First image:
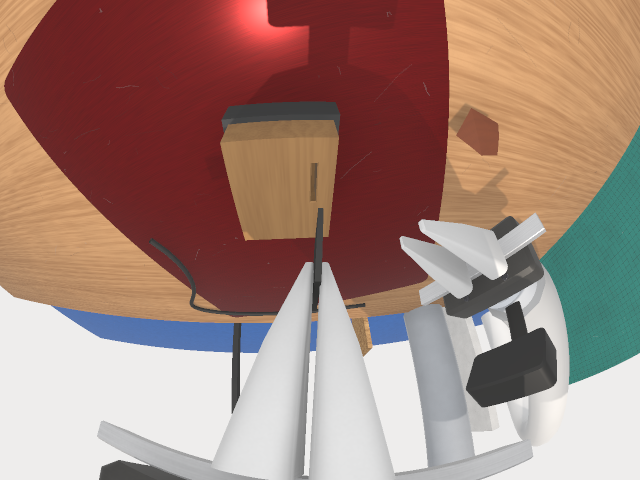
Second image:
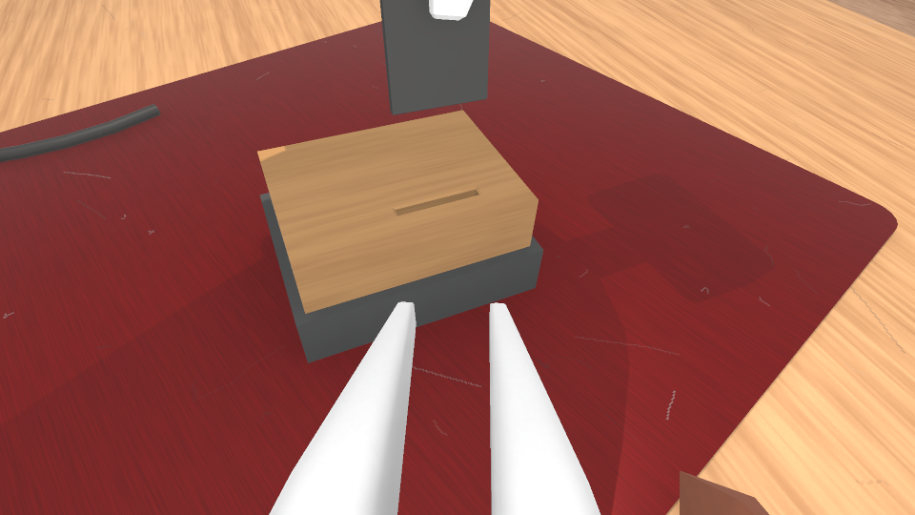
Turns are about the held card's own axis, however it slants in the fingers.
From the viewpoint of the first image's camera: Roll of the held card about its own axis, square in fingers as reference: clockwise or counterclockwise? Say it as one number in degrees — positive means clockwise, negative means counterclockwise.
6

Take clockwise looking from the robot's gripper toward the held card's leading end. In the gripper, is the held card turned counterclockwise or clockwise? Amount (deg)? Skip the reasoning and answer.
Clockwise, 6°

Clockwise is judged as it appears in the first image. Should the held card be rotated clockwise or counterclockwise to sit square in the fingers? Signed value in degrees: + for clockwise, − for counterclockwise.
-6

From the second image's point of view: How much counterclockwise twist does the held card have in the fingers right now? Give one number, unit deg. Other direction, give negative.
-6
